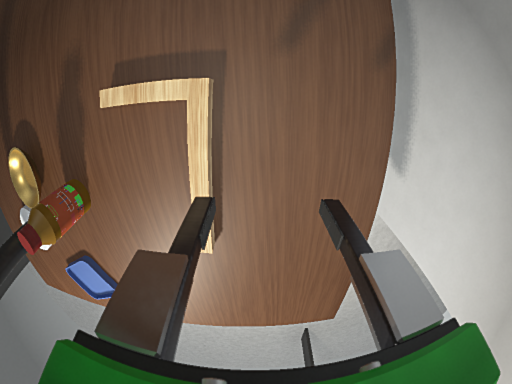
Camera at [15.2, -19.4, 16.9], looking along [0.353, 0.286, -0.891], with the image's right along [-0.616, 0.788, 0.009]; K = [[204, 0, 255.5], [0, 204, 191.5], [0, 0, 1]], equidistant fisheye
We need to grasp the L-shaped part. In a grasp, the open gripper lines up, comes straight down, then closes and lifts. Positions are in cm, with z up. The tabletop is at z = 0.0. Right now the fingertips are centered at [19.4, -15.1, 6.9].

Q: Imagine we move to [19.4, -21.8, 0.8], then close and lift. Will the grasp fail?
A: No
